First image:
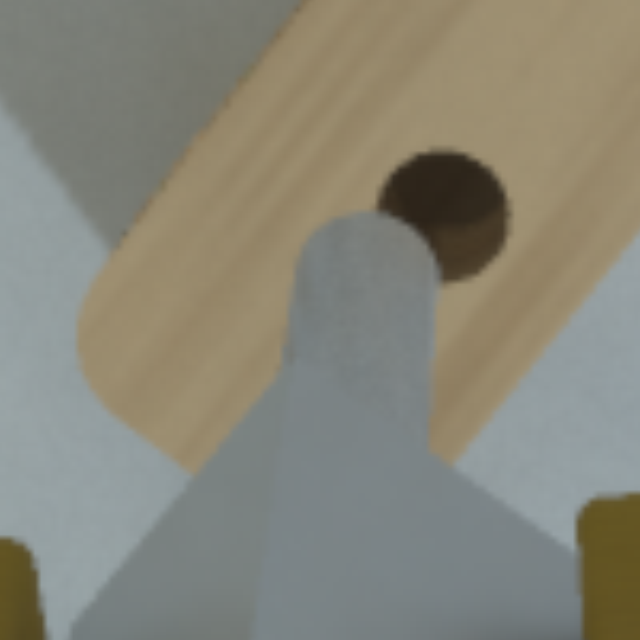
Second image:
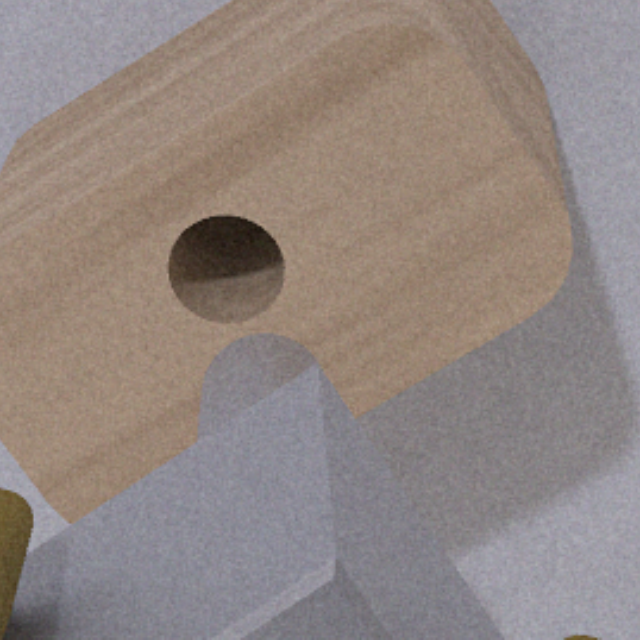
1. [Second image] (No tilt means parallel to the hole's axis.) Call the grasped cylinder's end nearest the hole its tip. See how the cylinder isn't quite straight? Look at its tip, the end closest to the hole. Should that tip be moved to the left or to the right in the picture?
Right

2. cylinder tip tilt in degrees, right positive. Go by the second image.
-1.7

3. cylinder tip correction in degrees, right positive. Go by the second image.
1.7

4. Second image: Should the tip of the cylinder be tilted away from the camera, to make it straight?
No

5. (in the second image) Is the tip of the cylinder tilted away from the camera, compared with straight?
Yes

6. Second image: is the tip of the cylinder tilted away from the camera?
yes

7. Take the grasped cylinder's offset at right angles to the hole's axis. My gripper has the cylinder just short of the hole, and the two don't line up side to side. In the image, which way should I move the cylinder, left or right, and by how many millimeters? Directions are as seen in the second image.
Left, 4.2 mm

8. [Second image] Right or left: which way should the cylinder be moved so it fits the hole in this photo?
left
